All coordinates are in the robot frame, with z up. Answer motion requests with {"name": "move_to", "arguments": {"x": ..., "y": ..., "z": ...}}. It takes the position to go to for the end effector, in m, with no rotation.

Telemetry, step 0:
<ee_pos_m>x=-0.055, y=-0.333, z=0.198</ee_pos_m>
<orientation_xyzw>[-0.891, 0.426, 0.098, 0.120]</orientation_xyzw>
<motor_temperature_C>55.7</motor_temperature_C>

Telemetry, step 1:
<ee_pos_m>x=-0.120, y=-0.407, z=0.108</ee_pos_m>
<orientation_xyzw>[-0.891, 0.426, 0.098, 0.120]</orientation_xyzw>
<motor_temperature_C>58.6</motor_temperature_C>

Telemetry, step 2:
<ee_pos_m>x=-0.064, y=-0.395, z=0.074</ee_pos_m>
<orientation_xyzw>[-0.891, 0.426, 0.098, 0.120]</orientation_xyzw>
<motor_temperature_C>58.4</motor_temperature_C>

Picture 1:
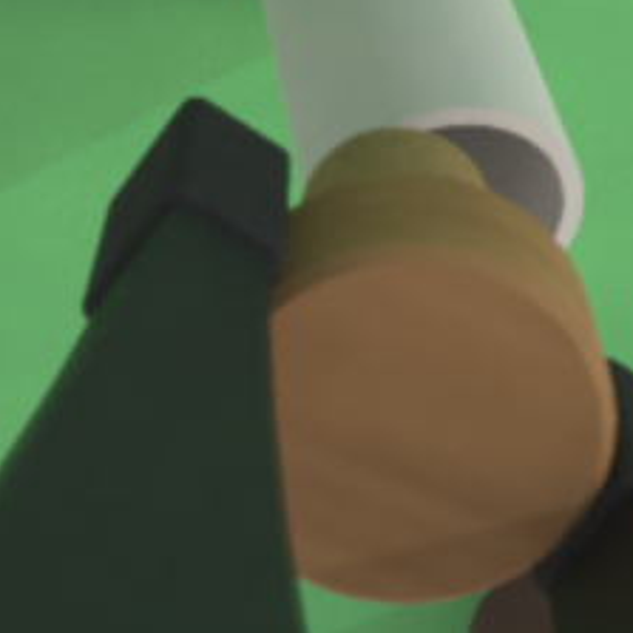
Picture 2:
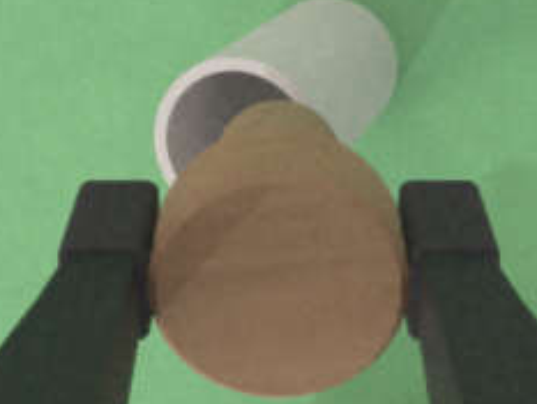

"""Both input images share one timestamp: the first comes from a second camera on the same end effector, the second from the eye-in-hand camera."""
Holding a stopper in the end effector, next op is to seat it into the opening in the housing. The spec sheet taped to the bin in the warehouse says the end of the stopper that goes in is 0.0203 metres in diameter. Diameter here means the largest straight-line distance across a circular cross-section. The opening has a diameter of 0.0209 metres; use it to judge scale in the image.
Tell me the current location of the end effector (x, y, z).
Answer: x=-0.064, y=-0.395, z=0.074
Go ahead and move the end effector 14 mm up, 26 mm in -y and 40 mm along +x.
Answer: {"name": "move_to", "arguments": {"x": -0.024, "y": -0.421, "z": 0.088}}
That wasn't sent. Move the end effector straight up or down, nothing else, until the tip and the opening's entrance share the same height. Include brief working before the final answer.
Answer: Now at x=-0.064, y=-0.395, z=0.074
Move by x=0.000, y=0.000, z=-0.004
x: -0.064 + 0.000 = -0.064
y: -0.395 + 0.000 = -0.395
z: 0.074 - 0.004 = 0.070
So: {"name": "move_to", "arguments": {"x": -0.064, "y": -0.395, "z": 0.070}}
